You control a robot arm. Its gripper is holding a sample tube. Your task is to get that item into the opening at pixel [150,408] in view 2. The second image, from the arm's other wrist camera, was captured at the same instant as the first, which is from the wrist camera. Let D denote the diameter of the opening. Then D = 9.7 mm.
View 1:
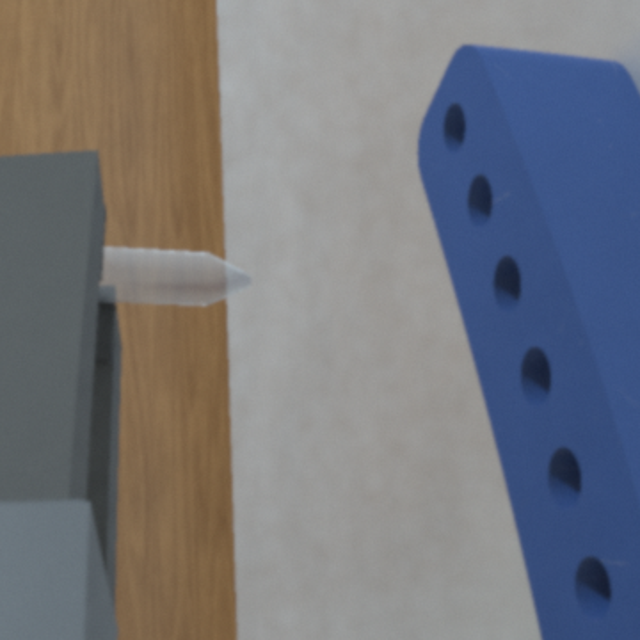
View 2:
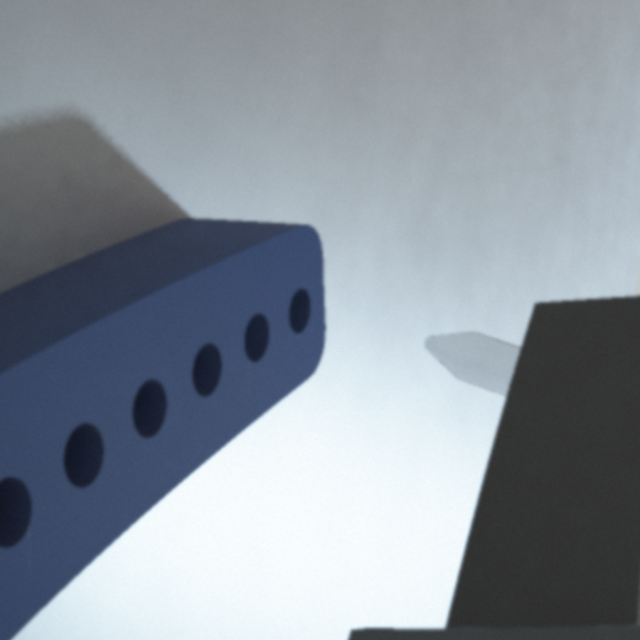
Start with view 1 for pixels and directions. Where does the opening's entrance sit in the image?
(535, 376)

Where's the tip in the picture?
(248, 281)

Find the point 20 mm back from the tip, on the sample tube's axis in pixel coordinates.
(130, 275)

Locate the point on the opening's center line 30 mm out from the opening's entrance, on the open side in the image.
(359, 385)

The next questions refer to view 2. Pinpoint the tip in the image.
(426, 341)

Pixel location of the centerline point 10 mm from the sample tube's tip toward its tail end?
(480, 360)

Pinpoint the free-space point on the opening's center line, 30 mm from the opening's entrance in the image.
(299, 433)

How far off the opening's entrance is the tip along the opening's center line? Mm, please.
42.1 mm

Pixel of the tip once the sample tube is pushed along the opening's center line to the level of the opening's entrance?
(221, 318)

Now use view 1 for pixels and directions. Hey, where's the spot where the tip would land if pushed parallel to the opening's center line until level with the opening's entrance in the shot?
(480, 279)

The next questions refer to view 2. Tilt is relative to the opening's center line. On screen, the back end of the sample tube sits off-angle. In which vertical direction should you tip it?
Up

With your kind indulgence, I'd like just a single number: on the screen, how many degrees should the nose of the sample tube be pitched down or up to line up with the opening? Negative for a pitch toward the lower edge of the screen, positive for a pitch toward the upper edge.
-11°

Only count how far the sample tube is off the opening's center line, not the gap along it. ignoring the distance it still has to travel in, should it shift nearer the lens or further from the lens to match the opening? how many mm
nearer the lens, 18.0 mm

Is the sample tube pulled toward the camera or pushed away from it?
pushed

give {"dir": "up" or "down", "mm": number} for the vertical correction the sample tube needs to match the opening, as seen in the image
{"dir": "down", "mm": 16.7}

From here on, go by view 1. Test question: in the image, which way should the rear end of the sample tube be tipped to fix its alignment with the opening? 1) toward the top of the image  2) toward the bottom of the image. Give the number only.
2
